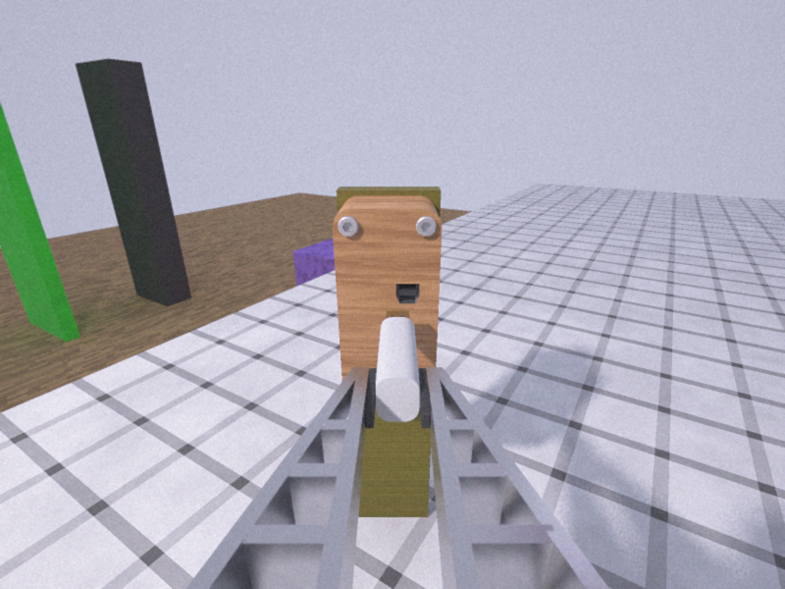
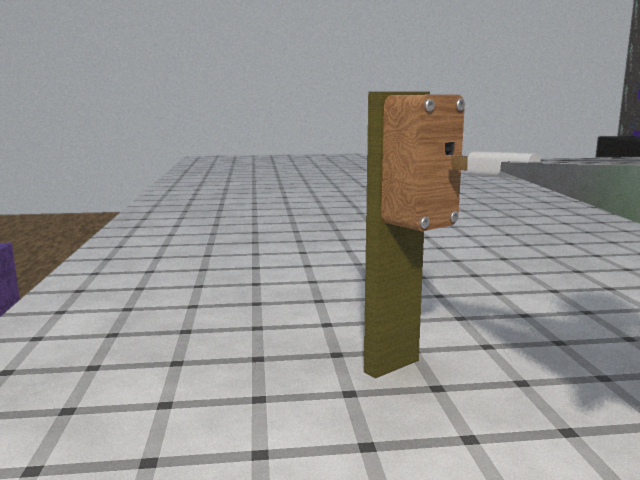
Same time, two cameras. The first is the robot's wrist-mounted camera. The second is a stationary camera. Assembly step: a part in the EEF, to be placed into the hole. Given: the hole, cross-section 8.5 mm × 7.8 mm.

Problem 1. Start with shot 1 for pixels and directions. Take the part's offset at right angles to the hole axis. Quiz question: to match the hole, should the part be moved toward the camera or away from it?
Toward it
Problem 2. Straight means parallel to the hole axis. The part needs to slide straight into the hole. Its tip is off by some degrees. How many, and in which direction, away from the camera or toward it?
2 degrees, away from the camera.
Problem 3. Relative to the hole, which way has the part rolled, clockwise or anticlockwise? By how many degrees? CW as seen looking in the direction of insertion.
0°
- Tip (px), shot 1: (397, 320)
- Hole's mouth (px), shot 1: (407, 293)
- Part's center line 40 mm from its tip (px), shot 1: (397, 380)
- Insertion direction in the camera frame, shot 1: [0.00, -0.40, 0.92]
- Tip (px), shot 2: (455, 162)
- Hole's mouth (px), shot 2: (449, 148)
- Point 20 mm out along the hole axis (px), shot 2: (478, 151)
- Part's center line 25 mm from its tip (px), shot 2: (493, 164)
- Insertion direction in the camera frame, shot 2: [-0.62, -0.19, 0.76]
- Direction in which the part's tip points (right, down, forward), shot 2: [-0.62, -0.15, 0.77]
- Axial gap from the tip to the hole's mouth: 7.5 mm
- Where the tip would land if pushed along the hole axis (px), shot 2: (445, 161)
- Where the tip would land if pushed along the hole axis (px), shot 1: (397, 311)
